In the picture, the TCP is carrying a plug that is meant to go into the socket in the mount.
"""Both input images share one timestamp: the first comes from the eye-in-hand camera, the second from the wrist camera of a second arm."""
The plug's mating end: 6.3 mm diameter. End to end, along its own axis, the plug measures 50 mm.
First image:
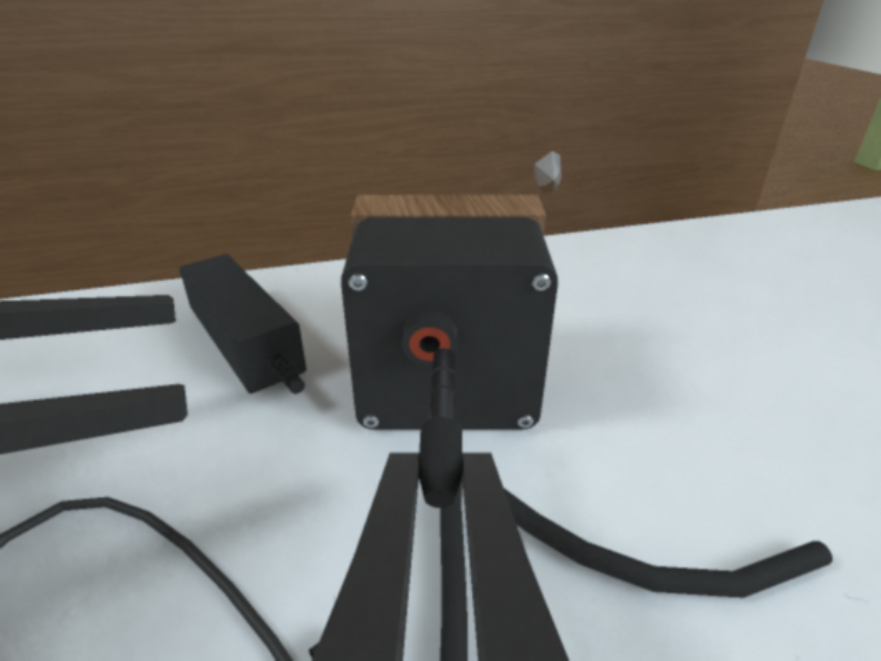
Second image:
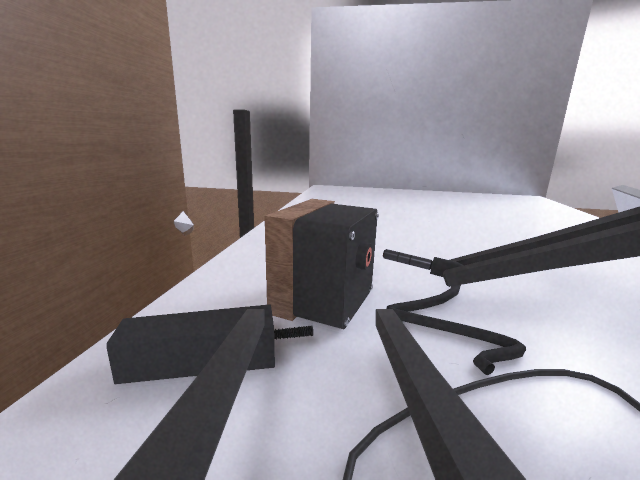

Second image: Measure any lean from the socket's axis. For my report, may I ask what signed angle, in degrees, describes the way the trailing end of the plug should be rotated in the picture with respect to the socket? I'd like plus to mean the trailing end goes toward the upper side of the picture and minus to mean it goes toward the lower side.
+4°
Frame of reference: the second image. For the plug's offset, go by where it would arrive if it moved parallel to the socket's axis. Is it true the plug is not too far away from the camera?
No
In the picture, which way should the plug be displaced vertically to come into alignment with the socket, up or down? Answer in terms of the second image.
Down
